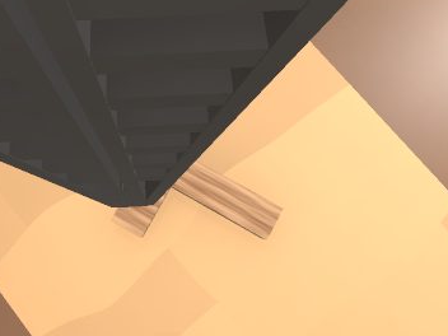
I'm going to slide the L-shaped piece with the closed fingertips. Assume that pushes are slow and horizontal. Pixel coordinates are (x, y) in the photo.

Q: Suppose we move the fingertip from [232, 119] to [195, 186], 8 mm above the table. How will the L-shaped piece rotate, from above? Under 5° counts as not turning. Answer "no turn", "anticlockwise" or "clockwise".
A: no turn
